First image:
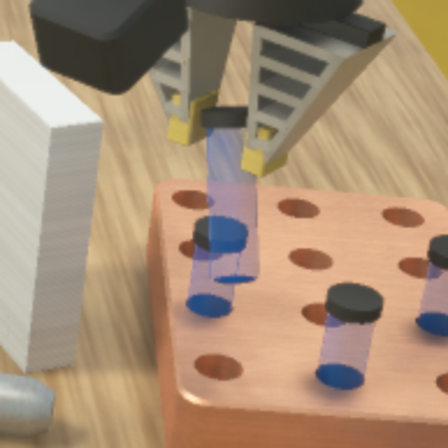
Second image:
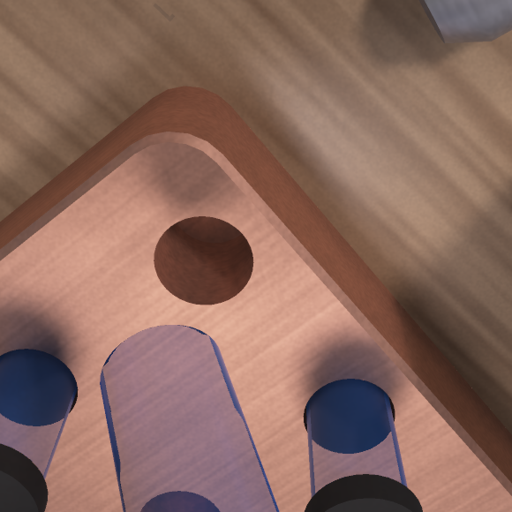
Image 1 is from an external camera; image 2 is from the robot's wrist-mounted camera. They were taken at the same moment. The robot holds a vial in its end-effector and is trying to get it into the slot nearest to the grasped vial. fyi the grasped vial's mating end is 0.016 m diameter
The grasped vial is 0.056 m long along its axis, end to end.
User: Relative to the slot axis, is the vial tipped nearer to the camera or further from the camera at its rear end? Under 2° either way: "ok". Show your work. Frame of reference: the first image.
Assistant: If it were straight, the vial would be seen about 62° from end-on
It's seen about 78° from end-on
Its rear end leans 78 - 62 = 16° further from the camera, so its tip points nearer to the camera
=> Further

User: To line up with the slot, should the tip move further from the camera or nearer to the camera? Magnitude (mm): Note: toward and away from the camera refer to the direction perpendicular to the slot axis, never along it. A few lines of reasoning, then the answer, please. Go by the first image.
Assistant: The first image: tip at [234, 279], slot at [218, 366]
The second image: tip at [160, 368], slot at [203, 261]
Let g be the gap along the axis, d the offset away from the first image's camera, and s the offset to the right in the first image
s ≈ 0.8 mm
In the first image it looks 29.2 mm out along the axis: 0.86 g + 0.51 d = 29.2
In the second image it looks -3.2 mm across the axis (right is positive): 0.64 d - 0.77 s = -3.2
Solving: g = 36.3 mm, d = -4.0 mm
=> Further, 4.0 mm

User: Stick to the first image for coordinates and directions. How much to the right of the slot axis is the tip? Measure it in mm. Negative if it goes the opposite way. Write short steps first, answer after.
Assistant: Tip at [234, 279], slot at [218, 366]
Gap along the axis ≈ 36.4 mm
Pushed straight in, it lands at [219, 373]
Its miss has a component of 2.2 px to the right
Scale that way ≈ 2.96 px/mm
Offset = 2.2 / 2.96 = 0.7 mm
=> 0.7

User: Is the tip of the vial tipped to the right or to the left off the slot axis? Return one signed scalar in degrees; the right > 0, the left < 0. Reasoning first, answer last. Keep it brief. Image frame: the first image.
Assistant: Tip at [234, 279]
50 mm back along its center line: [230, 128]
If it were straight, that would be at [257, 142]
The difference has a component of 28.4 px to the left
At about 3.13 px/mm, that's 28.4 / 3.13 = 9.1 mm
Its rear end leans asin(9.1 / 50) = 10° that way, so its tip points to the right
=> 10
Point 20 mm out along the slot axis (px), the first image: [226, 316]
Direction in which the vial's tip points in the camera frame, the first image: [0.04, 0.97, 0.22]
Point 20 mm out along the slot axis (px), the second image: [193, 323]
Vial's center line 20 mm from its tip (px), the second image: [194, 489]
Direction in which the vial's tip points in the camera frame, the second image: [-0.29, -0.50, 0.81]
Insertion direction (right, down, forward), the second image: [0.00, -0.39, 0.92]
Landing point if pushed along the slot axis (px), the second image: [187, 244]

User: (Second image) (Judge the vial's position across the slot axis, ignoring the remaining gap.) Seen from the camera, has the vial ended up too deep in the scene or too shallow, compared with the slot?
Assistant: Too shallow

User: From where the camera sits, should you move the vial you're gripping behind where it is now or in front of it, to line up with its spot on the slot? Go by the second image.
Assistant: Behind
